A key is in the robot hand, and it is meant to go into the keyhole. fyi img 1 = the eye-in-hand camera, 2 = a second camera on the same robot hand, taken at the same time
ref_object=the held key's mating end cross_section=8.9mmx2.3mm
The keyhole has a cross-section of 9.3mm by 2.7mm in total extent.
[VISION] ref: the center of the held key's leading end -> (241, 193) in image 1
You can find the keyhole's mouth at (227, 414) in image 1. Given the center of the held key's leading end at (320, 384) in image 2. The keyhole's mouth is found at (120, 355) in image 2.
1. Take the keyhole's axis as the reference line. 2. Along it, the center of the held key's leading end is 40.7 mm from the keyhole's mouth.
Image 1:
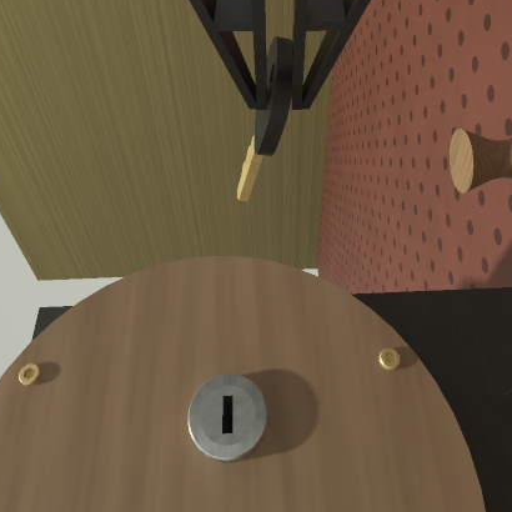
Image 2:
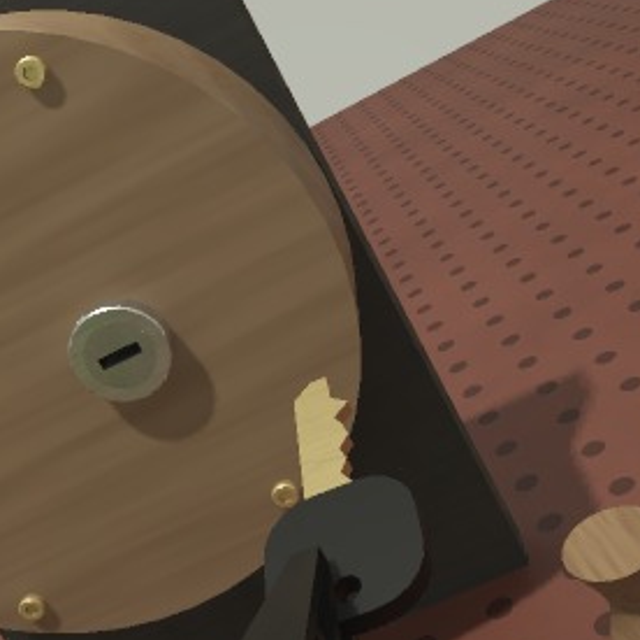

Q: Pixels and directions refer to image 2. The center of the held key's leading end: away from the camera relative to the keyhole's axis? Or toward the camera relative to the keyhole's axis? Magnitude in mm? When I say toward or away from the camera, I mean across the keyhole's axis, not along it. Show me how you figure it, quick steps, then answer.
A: Image 2: tip at (320, 384), keyhole at (120, 355)
Image 1: tip at (241, 193), keyhole at (227, 414)
Let g be the gap along the axis, d the offset away from image 2's camera, and s the offset to the right in image 2
s ≈ 36.3 mm
In image 2 it looks -7.9 mm out along the axis: 0.46 g + 0.87 d - 0.17 s = -7.9
In image 1 it looks 48.3 mm out along the axis: 0.25 g - 0.81 d + 0.52 s = 48.3
Solving: g = 41.0 mm, d = -23.7 mm
Final answer: toward, 23.7 mm

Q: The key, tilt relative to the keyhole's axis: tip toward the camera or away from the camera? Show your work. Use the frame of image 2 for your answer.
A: Tip at (320, 384)
30 mm back along its center line: (340, 523)
If it were straight, that would be at (320, 486)
The difference has a component of 35.1 px away from the camera
At about 6.47 px/mm, that's 35.1 / 6.47 = 5.4 mm
Its back end leans asin(5.4 / 30) = 10° that way, so its tip points toward the camera
Final answer: toward

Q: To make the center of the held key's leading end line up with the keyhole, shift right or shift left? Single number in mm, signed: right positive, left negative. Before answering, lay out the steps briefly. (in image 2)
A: Tip at (320, 384), keyhole at (120, 355)
Gap along the axis ≈ 40.7 mm
Pushed straight in, it lands at (320, 292)
Its miss has a component of 180.3 px right
Scale that way ≈ 4.97 px/mm
Offset = 180.3 / 4.97 = 36.3 mm
Final answer: -36.3

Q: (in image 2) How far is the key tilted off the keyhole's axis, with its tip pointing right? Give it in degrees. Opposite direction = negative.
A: -8

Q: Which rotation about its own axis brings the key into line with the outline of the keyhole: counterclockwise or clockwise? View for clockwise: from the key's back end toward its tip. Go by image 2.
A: counterclockwise
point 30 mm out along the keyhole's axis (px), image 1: (218, 378)
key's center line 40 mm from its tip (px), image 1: (277, 82)
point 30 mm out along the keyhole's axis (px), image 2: (88, 428)
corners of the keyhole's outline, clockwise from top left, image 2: (97, 359), (136, 340), (143, 351), (104, 370)
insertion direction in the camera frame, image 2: [0.00, -0.33, 0.94]
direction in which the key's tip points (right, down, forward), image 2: [-0.09, -0.52, 0.85]
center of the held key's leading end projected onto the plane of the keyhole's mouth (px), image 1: (248, 267)
